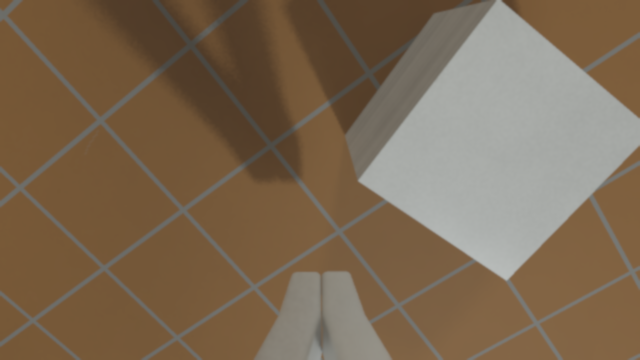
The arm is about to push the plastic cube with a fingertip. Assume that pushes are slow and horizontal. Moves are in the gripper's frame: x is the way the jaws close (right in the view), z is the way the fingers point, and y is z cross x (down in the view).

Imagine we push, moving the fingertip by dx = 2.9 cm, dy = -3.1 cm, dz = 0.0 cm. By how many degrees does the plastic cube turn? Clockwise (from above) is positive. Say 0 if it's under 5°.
0

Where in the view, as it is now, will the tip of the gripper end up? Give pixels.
(438, 183)

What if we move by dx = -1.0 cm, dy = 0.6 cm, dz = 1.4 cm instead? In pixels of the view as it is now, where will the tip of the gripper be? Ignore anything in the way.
(288, 283)

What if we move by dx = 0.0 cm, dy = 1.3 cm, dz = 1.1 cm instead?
(321, 308)
